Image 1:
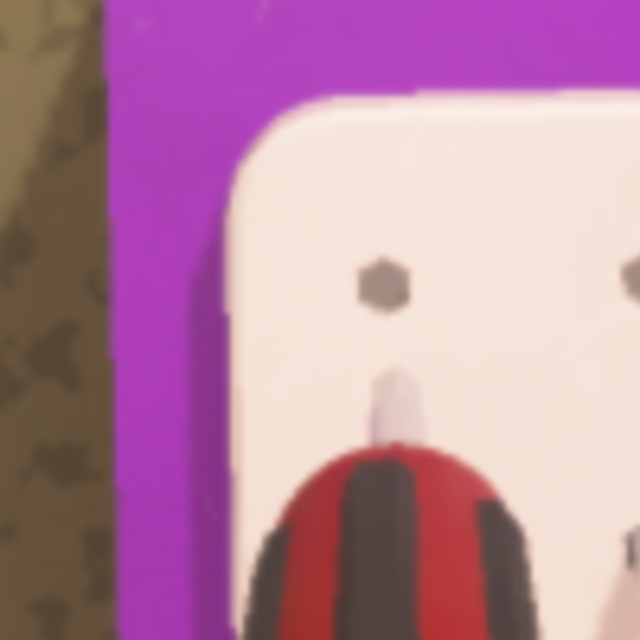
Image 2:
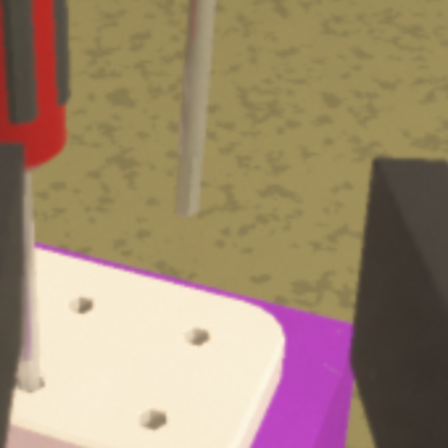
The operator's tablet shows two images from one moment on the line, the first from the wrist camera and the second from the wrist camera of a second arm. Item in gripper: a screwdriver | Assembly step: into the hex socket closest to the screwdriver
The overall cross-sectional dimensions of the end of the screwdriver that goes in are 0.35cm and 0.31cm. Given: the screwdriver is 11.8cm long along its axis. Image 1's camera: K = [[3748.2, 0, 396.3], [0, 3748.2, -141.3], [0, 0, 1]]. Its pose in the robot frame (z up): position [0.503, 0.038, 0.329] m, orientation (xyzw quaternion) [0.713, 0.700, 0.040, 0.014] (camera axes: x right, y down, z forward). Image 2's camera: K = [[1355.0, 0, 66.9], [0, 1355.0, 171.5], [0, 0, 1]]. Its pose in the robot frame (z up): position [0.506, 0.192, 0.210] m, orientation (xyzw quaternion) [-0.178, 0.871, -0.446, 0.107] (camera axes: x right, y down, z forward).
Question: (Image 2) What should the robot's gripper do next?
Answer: Swing the screwdriver's tail end 2.1° left, pivoting on its tip. Shift the screwdriver 2 mm right and 1 mm closer to the camera. Then guide it straight in.
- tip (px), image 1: x=396, y=392
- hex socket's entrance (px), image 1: x=384, y=288
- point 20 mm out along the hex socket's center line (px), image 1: x=394, y=348
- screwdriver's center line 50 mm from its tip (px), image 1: x=396, y=584
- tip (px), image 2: x=186, y=210
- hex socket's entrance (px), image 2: x=196, y=335
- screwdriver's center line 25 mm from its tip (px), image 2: x=197, y=55
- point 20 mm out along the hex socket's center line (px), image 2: x=200, y=231
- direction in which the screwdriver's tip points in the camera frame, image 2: [-0.01, 0.83, 0.56]
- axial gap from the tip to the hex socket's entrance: 23 mm
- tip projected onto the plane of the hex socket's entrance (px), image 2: x=182, y=331
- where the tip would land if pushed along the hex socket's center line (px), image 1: x=383, y=319
